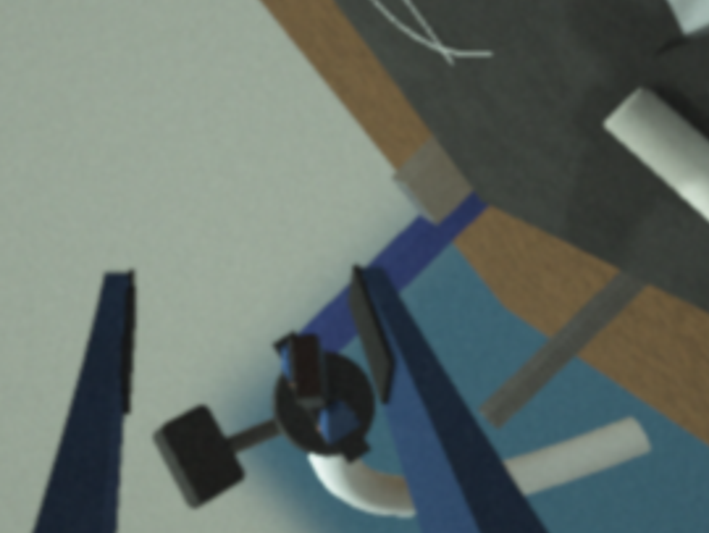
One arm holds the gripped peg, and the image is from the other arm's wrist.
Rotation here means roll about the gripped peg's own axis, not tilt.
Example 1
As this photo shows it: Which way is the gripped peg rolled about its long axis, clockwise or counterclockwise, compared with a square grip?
clockwise
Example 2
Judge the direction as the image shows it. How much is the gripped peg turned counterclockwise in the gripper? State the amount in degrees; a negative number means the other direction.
-27.6
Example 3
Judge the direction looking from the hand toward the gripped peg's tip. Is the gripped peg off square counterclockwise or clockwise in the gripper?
counterclockwise
